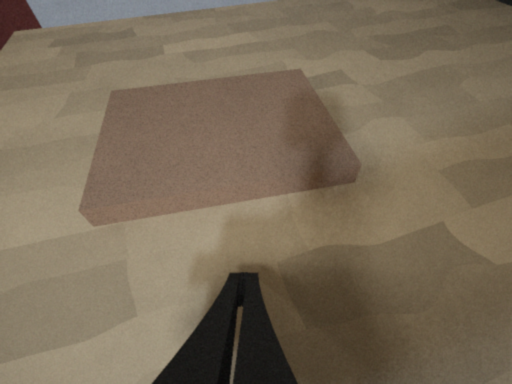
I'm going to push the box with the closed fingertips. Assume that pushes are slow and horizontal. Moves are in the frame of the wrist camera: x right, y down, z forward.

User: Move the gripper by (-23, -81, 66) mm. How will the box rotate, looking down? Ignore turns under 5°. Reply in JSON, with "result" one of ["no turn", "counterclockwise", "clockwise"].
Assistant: {"result": "no turn"}
